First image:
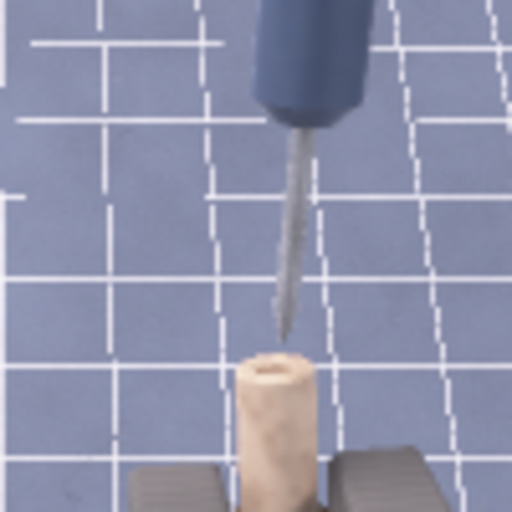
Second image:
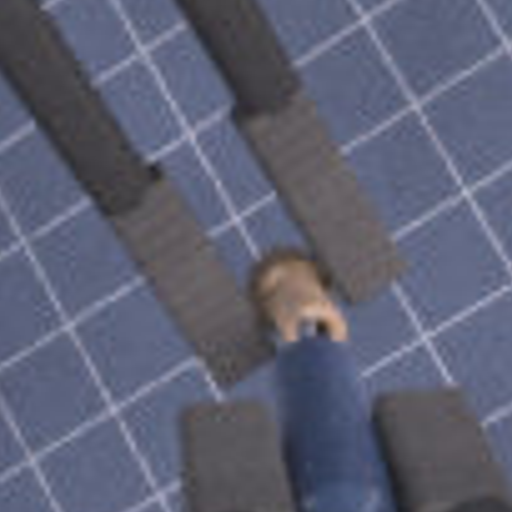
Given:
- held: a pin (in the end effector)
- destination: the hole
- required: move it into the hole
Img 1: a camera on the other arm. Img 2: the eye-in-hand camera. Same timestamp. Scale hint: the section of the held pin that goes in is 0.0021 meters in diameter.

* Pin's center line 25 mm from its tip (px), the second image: (316, 386)
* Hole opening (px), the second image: (316, 335)
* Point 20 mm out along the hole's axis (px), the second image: (350, 387)
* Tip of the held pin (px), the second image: (302, 315)
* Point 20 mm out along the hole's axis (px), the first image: (269, 149)
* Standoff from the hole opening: 0.4 cm
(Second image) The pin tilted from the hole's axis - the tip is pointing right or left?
Right
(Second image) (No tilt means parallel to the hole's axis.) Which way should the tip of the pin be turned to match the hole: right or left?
Left
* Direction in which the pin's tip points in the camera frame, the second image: [0.04, -0.45, 0.89]
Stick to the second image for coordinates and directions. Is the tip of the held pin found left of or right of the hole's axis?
Left
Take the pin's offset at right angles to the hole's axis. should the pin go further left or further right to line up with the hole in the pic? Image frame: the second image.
further right
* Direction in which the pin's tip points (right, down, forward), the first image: [-0.04, 0.86, 0.50]
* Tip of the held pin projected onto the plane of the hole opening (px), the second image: (297, 307)
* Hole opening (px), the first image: (275, 366)
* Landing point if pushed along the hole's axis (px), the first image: (283, 382)
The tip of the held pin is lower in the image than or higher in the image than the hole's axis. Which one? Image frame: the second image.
Higher
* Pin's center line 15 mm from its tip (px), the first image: (299, 178)
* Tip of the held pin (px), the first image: (282, 343)
